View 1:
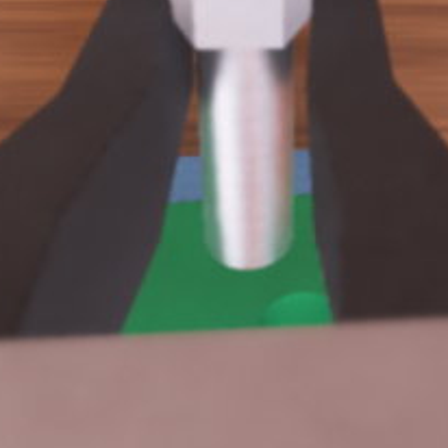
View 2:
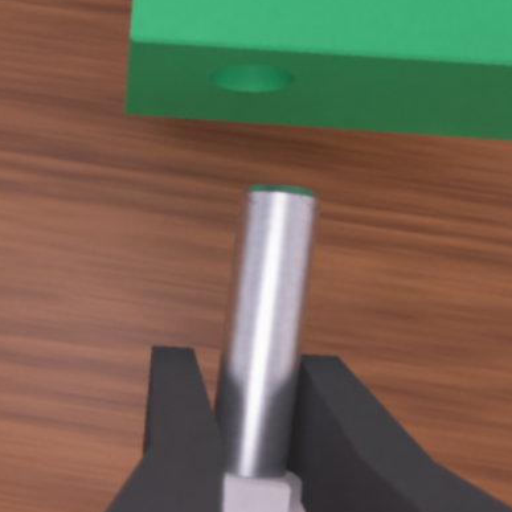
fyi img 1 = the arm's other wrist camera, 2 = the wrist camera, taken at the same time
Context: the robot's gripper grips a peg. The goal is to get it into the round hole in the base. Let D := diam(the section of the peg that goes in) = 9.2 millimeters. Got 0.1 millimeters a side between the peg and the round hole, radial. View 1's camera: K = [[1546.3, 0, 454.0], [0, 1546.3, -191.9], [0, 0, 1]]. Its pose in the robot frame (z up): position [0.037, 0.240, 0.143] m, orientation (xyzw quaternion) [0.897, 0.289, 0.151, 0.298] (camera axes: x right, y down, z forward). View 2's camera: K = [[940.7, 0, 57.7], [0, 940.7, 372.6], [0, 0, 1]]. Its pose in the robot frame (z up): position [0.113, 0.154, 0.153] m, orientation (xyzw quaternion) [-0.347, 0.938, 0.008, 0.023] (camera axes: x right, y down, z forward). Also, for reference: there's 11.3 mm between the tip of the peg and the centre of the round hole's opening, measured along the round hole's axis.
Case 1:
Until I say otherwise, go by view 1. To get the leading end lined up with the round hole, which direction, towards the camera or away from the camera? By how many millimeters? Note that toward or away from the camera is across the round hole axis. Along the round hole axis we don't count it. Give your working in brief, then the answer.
View 1: leading end at (249, 239), round hole at (301, 330)
View 2: leading end at (281, 189), round hole at (251, 78)
Let g be the gap along the axis, d the offset away from view 1's camera, and s the offset to the right in view 1
s ≈ -4.8 mm
In view 1 it looks 9.5 mm out along the axis: 0.54 g + 0.84 d + 0.02 s = 9.5
In view 2 it looks 12.2 mm out along the axis: 0.95 g + 0.3 d - 0.02 s = 12.2
Solving: g = 11.5 mm, d = 4.1 mm
So: towards, 4.1 mm
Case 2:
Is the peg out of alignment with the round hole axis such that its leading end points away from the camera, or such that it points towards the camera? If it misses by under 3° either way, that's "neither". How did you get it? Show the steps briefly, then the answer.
If it were straight, the peg would be seen about 36° from end-on
It's seen about 40° from end-on
Its back end leans 40 - 36 = 4° away from the camera, so its leading end points towards the camera
So: towards
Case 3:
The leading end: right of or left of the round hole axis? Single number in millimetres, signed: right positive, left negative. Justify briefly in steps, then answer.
Leading end at (249, 239), round hole at (301, 330)
Gap along the axis ≈ 11.3 mm
Pushed straight in, it lands at (255, 302)
Its miss has a component of 44.3 px left
Scale that way ≈ 9.32 px/mm
Offset = 44.3 / 9.32 = 4.8 mm
So: -4.8
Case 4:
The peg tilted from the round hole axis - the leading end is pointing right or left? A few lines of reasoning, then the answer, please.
Leading end at (249, 239)
30 mm back along its center line: (243, 26)
If it were straight, that would be at (232, 42)
The difference has a component of 11.9 px right
At about 10.86 px/mm, that's 11.9 / 10.86 = 1.1 mm
Its back end leans asin(1.1 / 30) = 2° that way, so its leading end points left
So: left
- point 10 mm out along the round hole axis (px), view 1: (298, 275)
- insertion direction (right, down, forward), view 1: [-0.03, 0.78, 0.62]
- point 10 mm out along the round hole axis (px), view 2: (244, 167)
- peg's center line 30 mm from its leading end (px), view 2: (248, 444)
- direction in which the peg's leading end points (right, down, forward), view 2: [0.11, -0.99, -0.07]
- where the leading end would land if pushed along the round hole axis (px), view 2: (289, 91)
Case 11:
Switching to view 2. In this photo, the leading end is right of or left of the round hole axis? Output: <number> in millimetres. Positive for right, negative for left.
4.3
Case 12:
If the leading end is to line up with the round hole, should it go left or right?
left
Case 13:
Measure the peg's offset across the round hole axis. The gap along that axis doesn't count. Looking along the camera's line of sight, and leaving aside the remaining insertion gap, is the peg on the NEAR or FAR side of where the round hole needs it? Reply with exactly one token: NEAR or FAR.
FAR
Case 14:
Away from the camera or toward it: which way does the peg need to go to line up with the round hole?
toward
